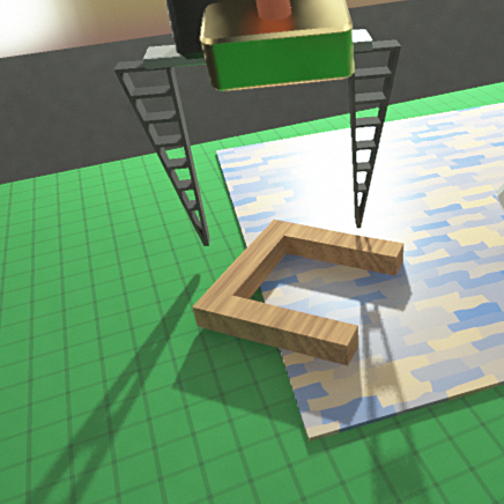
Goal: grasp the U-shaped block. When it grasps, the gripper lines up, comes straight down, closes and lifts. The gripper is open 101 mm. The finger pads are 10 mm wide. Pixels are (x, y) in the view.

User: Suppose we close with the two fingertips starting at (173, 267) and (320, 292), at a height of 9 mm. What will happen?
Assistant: It's held firmly, and lifts cleanly.
